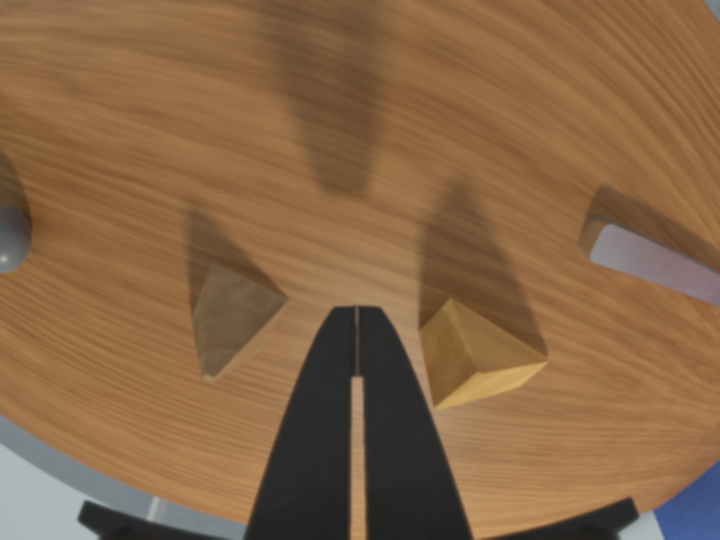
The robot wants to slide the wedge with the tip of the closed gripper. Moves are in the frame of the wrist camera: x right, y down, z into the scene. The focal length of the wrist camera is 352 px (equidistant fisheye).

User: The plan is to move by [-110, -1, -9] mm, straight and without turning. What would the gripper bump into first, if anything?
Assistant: Nothing
